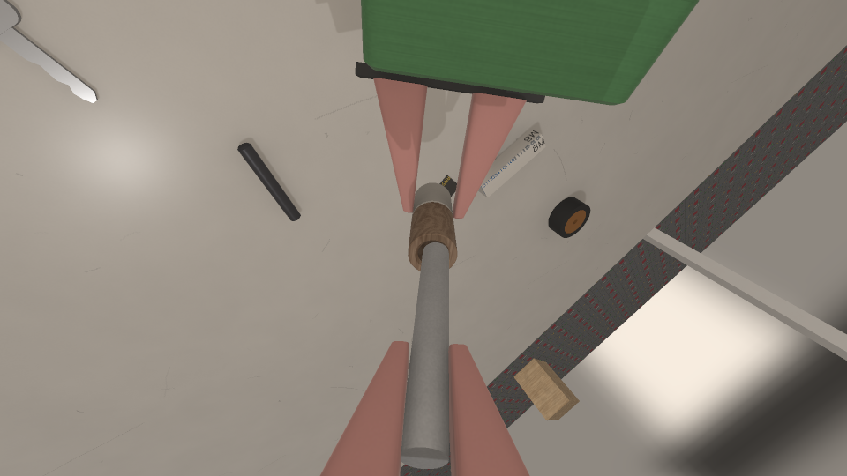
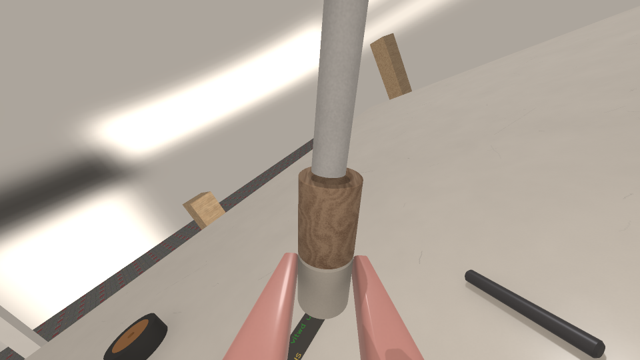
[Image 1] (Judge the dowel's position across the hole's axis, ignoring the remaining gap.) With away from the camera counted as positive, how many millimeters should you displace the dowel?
3.0 mm
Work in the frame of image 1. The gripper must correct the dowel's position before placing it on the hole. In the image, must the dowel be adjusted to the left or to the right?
To the left
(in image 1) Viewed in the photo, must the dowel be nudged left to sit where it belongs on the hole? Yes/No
Yes
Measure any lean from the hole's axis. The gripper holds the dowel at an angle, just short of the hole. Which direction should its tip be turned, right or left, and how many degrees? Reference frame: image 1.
Left, 3 degrees
